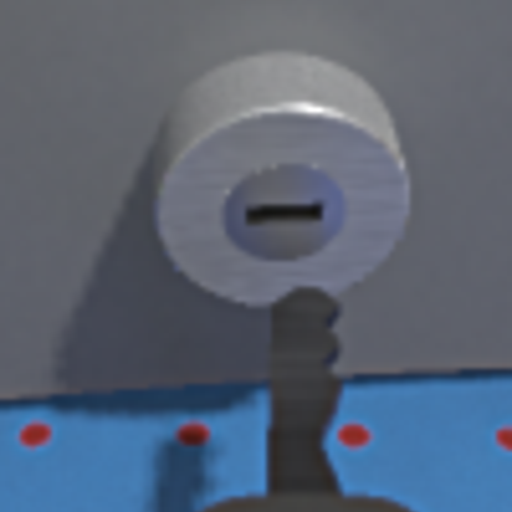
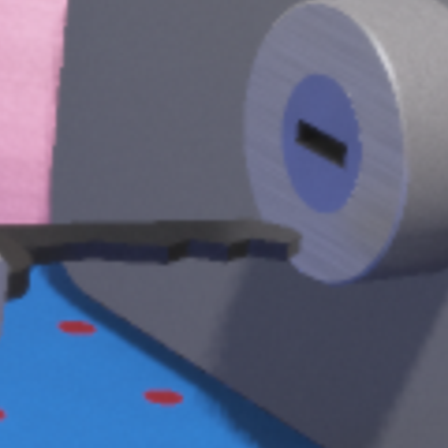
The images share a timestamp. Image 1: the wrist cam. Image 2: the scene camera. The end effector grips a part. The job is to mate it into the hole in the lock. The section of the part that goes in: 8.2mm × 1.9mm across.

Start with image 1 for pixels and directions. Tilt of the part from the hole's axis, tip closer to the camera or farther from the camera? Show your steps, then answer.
If it were straight, the part would be seen about 42° from end-on
It's seen about 39° from end-on
Its tail end leans 42 - 39 = 3° closer to the camera, so its tip points farther from the camera
So: farther
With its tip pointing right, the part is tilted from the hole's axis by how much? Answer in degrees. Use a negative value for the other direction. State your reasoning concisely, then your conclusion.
Tip at (307, 293)
30 mm back along its center line: (307, 480)
If it were straight, that would be at (339, 487)
The difference has a component of 30.7 px left
At about 9.91 px/mm, that's 30.7 / 9.91 = 3.1 mm
Its tail end leans asin(3.1 / 30) = 6° that way, so its tip points right
So: 6
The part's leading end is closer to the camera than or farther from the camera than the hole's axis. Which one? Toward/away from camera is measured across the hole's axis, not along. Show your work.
Image 1: tip at (307, 293), hole at (284, 213)
Image 2: tip at (295, 239), hole at (321, 143)
Let g be the gap along the axis, d the offset away from image 1's camera, and s the offset to the right in image 1
s ≈ 1.1 mm
In image 1 it looks 9.7 mm out along the axis: 0.61 g + 0.79 d = 9.7
In image 2 it looks 9.4 mm across the axis (down is positive): 0.97 d + 0.23 s = 9.4
Solving: g = 3.7 mm, d = 9.4 mm
So: farther
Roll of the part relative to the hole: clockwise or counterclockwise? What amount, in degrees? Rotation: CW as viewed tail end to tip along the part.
counterclockwise, 1°
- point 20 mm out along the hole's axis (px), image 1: (303, 331)
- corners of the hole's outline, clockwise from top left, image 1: (245, 206), (323, 202), (323, 221), (245, 224)
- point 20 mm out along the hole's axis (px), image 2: (158, 160)
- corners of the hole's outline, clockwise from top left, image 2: (298, 117), (348, 144), (344, 169), (295, 142)
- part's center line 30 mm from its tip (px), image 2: (31, 246)
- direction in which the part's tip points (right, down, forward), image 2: [0.89, -0.08, 0.45]
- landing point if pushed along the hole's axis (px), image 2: (324, 236)
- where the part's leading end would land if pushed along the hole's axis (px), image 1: (303, 273)
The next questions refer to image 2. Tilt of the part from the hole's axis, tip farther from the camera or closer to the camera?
closer
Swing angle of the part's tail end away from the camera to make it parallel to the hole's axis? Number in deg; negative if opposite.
-5
